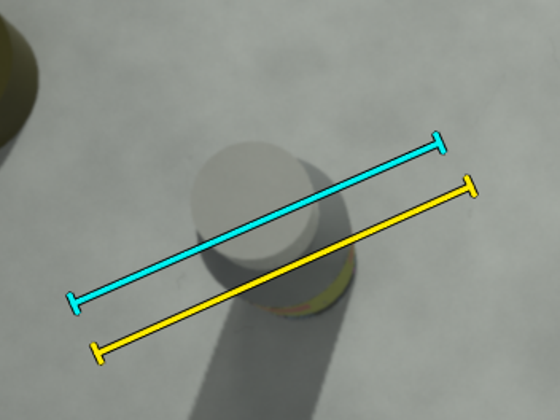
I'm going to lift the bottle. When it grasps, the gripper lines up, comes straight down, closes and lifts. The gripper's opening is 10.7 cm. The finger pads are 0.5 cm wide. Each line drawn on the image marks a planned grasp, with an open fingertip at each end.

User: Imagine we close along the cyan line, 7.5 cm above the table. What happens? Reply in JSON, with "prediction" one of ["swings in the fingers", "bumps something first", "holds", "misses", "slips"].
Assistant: {"prediction": "holds"}
